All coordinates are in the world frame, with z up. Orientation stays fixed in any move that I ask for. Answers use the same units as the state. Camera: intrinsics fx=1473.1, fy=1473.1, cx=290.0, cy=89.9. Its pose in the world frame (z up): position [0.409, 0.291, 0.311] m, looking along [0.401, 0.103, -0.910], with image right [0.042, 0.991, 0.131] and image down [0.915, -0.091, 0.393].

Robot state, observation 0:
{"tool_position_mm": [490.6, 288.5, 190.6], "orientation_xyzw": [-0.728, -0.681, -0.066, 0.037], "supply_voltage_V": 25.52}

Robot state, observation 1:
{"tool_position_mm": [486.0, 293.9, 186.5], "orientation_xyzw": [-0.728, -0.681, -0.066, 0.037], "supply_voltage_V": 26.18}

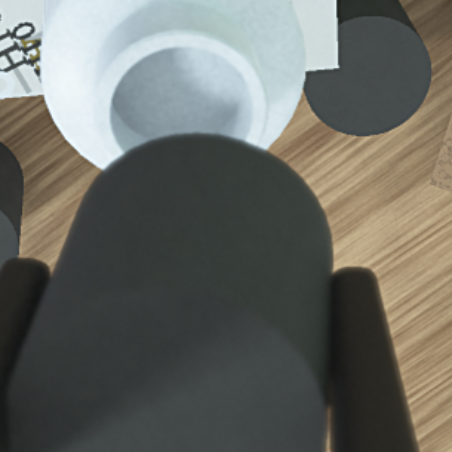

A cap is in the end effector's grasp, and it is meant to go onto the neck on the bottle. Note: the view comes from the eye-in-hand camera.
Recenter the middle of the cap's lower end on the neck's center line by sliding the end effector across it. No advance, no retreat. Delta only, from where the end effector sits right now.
[0.0, 0.1, 0.0]

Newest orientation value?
[-0.728, -0.681, -0.066, 0.037]

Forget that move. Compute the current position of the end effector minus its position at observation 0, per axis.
[-4.6, 5.4, -4.1]

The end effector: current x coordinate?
486.0 mm

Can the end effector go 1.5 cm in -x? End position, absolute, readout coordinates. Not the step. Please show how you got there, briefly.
Now at [486.0, 293.9, 186.5]
Move by [-15.0, 0.0, 0.0]
x: 486.0 - 15.0 = 471.0
y: 293.9 + 0.0 = 293.9
z: 186.5 + 0.0 = 186.5
Answer: [471.0, 293.9, 186.5]
